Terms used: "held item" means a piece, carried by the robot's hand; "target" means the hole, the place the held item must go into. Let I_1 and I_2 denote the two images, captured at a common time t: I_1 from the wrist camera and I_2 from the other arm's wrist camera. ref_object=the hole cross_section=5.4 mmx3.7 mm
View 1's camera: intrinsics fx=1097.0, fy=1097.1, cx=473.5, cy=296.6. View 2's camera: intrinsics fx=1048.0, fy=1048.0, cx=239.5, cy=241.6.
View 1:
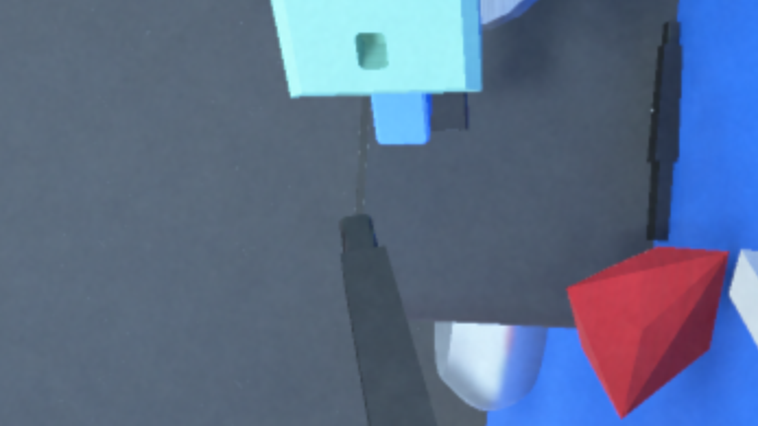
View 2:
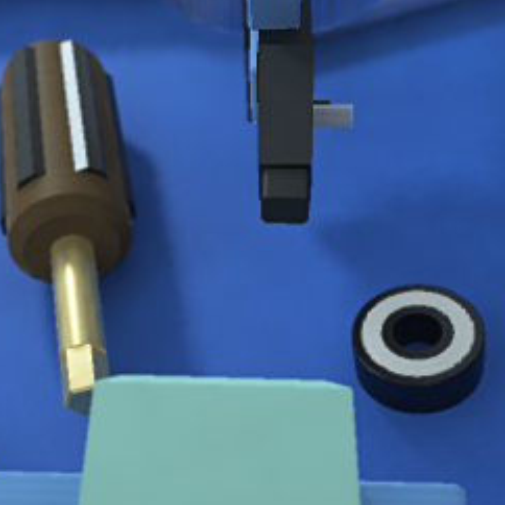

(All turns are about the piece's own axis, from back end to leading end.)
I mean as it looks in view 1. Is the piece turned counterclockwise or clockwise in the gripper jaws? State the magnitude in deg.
Counterclockwise, 1.5°
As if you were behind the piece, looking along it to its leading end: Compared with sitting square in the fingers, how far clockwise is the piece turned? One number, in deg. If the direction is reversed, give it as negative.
-1.5
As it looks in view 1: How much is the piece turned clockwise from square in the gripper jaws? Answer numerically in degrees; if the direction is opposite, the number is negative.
-1.5
